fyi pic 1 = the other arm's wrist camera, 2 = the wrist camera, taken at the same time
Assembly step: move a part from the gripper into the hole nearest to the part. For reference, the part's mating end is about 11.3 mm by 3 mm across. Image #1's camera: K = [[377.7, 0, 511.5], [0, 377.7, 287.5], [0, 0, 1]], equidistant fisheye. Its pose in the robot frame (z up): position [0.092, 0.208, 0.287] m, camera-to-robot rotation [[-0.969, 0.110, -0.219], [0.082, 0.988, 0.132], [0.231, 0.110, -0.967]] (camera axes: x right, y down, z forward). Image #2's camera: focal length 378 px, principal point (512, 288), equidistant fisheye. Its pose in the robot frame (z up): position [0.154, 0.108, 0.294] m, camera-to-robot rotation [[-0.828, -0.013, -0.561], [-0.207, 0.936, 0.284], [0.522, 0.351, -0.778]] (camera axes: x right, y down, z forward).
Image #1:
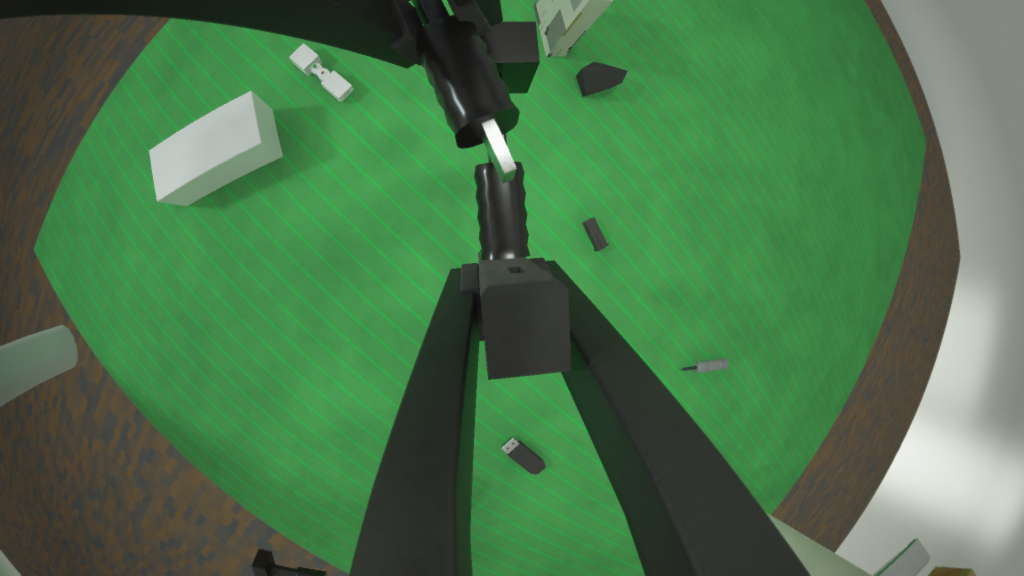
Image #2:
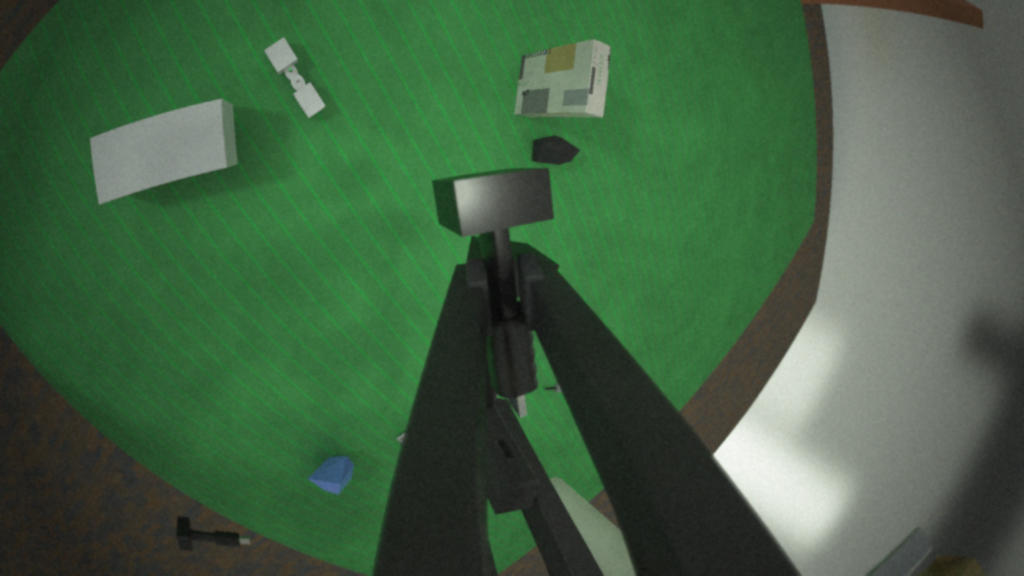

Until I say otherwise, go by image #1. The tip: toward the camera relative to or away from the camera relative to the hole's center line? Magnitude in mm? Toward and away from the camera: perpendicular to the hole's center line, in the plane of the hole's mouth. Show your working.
Image #1: tip at (509, 176), hole at (515, 269)
Image #2: tip at (517, 409), hole at (505, 448)
Let g be the gap along the axis, d the offset away from image #1's camera, and s the offset to the right in image #1
s ≈ 0.0 mm
In image #1 it looks 22.0 mm out along the axis: 0.99 g + 0.13 d = 22.0
In image #2 it looks 16.5 mm out along the axis: 0.74 g + 0.59 d + 0.33 s = 16.5
Solving: g = 22.2 mm, d = 0.1 mm
Answer: 0.1 mm away
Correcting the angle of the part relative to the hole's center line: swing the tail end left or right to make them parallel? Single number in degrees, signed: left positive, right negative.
-19
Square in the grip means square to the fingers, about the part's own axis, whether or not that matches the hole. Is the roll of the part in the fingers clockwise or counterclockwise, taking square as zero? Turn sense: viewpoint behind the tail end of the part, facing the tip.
Counterclockwise
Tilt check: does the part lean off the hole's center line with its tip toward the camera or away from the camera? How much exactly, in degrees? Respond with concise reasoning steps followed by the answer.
If it were straight, the part would be seen about 97° from end-on
It's seen about 101° from end-on
Its tail end leans 101 - 97 = 4° away from the camera, so its tip points toward the camera
Answer: 4 degrees toward
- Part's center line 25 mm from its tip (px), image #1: (469, 89)
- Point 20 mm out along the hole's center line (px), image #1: (509, 185)
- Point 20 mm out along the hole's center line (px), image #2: (516, 413)
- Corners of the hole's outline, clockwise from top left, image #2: (496, 439), (503, 438), (514, 457), (507, 458)
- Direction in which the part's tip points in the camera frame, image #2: [0.12, 0.93, 0.35]
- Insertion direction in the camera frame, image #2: [-0.23, 0.92, 0.32]
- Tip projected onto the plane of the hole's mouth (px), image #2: (505, 448)
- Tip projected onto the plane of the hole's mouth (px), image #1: (515, 269)
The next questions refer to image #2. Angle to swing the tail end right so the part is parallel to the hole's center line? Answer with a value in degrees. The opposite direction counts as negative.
19
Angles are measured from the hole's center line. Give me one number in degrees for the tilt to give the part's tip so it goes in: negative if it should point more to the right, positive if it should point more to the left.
+19°
